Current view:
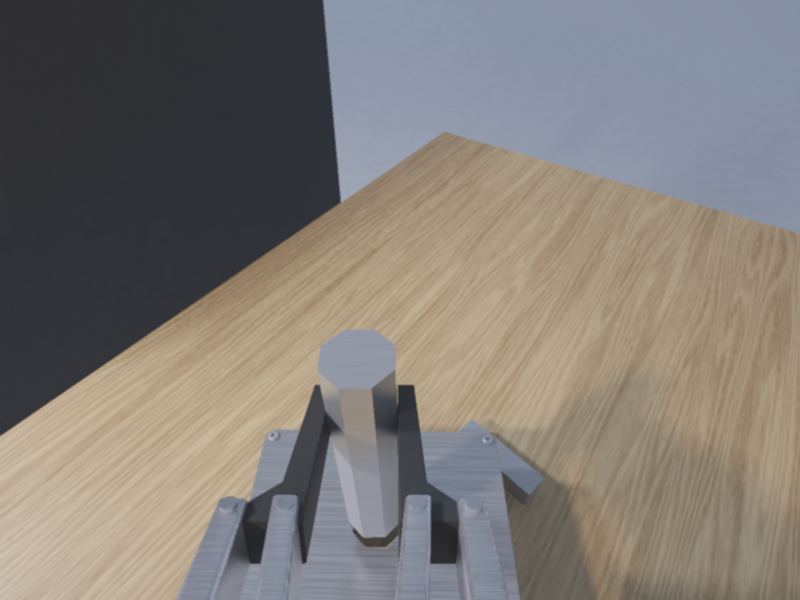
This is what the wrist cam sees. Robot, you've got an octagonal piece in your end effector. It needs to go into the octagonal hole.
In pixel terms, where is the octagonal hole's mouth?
(377, 521)

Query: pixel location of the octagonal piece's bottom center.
(375, 510)

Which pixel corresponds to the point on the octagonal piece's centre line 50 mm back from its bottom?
(369, 458)

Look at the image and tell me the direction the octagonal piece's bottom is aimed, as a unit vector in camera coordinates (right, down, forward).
[0.02, 0.73, 0.68]

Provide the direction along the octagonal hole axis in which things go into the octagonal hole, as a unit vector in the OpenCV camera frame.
[0.00, 0.73, 0.68]

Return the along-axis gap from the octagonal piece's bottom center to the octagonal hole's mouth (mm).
22 mm

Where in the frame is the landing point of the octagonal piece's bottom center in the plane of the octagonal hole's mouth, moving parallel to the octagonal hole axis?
(376, 529)

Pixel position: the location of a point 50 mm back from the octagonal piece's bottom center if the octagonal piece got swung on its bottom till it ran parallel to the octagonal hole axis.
(371, 458)

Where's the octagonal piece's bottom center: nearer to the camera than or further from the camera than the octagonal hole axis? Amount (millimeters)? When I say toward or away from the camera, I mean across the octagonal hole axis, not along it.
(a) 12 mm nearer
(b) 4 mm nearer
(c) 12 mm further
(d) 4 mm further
b

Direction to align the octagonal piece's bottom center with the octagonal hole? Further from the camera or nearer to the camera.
further

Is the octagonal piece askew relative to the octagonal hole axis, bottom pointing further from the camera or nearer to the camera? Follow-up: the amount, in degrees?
0°

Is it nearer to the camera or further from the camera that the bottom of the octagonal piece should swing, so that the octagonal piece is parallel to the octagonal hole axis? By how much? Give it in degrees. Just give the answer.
0°

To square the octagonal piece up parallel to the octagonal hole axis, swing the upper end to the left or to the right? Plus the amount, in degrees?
right, 1°

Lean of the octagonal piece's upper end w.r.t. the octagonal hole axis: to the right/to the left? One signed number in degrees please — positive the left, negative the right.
1
